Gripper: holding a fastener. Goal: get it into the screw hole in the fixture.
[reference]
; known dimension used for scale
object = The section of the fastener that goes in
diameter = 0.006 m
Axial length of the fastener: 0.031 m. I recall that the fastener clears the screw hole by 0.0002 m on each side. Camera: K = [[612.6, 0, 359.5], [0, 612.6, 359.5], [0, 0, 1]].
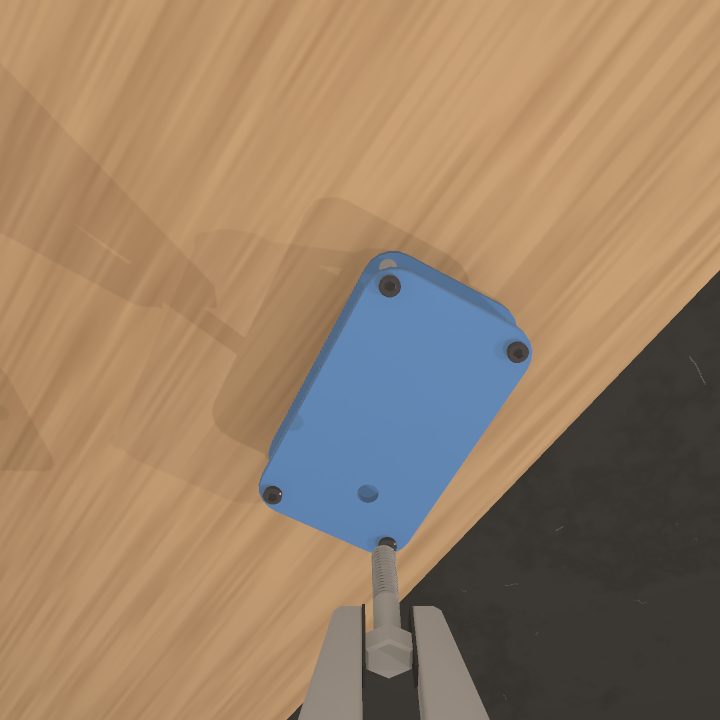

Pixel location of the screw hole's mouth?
[367, 493]
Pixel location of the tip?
[383, 554]
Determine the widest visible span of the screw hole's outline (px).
22
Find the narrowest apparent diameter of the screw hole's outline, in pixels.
18
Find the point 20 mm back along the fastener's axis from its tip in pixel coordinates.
[386, 617]
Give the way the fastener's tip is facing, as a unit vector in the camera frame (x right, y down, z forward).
[0.00, -0.38, 0.92]
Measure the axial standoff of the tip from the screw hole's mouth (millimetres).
30.5
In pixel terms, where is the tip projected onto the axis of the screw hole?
[366, 565]
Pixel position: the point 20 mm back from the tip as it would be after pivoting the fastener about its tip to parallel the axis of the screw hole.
[384, 616]
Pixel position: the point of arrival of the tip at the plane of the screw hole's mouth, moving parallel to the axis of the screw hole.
[381, 484]
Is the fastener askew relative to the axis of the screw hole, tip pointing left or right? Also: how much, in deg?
1° left
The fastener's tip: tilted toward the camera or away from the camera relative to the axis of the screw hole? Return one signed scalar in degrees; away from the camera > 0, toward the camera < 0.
0
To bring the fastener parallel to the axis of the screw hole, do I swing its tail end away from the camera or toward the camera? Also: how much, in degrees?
0°
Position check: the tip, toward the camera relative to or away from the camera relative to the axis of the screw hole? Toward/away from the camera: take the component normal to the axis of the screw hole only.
toward
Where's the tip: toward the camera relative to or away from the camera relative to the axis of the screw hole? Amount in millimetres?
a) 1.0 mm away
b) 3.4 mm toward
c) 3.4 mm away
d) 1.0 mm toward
b
